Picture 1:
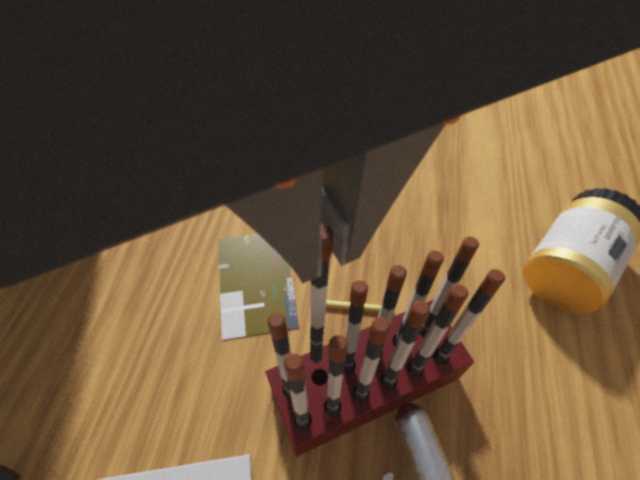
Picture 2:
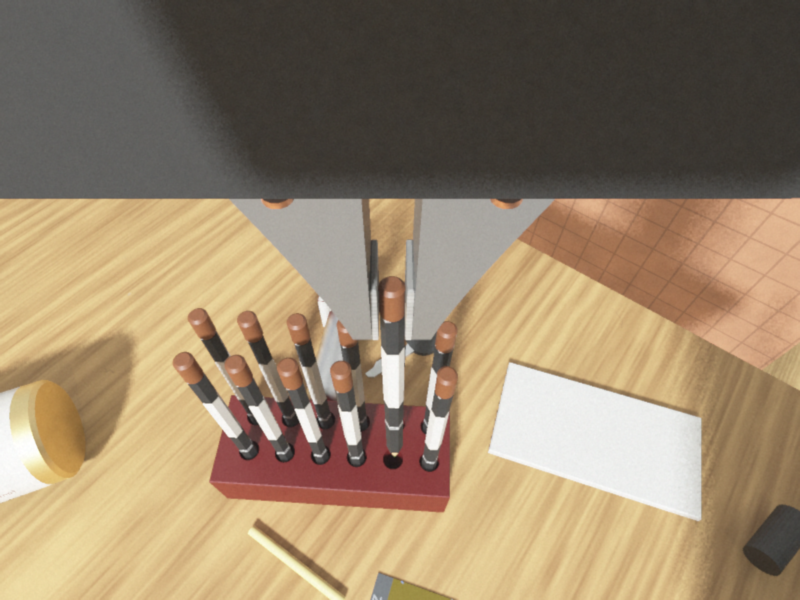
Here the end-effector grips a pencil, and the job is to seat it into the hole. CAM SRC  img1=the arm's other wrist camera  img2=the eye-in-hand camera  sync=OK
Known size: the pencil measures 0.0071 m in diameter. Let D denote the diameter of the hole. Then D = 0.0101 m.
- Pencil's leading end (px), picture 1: (315, 363)
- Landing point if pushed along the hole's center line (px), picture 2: (394, 465)
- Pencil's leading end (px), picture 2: (394, 455)
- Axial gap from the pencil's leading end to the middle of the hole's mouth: 16.4 mm
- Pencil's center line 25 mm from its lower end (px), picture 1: (316, 348)
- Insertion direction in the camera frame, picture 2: [0.00, 0.56, 0.83]
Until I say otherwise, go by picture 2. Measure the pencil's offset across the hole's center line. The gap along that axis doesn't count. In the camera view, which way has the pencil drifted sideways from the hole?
To the right
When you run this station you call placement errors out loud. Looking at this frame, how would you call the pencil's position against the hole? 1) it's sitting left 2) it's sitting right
2
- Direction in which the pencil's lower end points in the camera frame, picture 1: [-0.02, 0.54, 0.84]
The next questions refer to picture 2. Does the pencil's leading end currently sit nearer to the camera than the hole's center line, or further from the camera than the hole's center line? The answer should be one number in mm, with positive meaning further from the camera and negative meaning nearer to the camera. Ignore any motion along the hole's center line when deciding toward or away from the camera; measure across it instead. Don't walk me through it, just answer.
-3.1
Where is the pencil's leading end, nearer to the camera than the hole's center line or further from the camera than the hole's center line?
Nearer
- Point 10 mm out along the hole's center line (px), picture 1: (319, 371)
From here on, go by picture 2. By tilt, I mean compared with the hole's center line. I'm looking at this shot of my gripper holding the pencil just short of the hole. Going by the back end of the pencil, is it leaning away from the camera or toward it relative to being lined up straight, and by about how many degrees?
Away from the camera, 1.7°
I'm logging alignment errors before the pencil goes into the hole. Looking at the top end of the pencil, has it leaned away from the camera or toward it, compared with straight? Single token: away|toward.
away
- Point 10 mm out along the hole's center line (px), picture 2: (393, 453)
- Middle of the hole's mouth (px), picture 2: (393, 459)
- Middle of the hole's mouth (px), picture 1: (319, 377)
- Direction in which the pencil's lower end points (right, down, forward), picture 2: [0.01, 0.58, 0.81]
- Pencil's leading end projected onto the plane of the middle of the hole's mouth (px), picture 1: (316, 372)
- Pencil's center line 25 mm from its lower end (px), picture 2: (394, 435)
